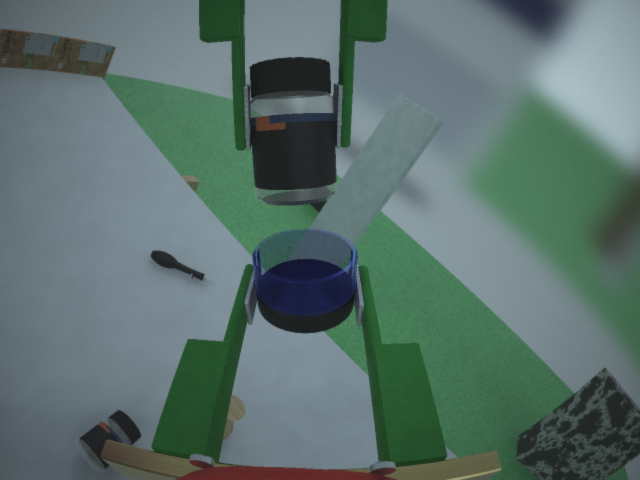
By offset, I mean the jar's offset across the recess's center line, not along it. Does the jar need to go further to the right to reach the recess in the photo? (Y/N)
Y
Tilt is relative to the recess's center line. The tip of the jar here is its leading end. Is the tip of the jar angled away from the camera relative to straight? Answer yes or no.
no
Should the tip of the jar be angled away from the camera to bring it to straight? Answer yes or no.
yes
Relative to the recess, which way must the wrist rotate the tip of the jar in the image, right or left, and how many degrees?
Left, 2 degrees
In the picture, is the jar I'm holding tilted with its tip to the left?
No
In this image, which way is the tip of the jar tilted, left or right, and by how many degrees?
Right, 2 degrees
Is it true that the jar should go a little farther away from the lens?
No
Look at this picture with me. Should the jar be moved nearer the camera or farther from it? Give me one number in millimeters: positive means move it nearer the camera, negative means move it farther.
+20 mm
